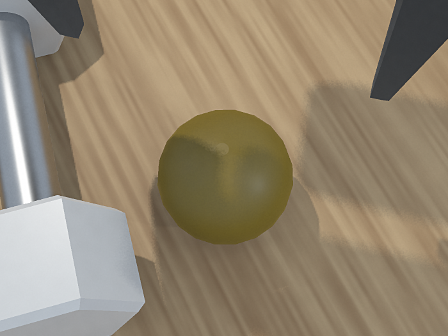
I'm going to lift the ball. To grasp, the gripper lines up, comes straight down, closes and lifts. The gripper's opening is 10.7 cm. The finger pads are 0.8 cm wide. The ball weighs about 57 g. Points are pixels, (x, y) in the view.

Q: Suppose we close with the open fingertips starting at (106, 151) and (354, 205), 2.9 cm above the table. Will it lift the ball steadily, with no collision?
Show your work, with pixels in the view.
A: Way in: clear.
The fingers overlap it by 2.7 cm from their tips.
Width at the pads: 5.6 cm
Once gripped, the pads press on it head-on.
Weight: about 57 g
Center of mass: (225, 176), 0.1 cm horizontally from the middle of where it's gripped
The pads can hold that.
Answer: Yes
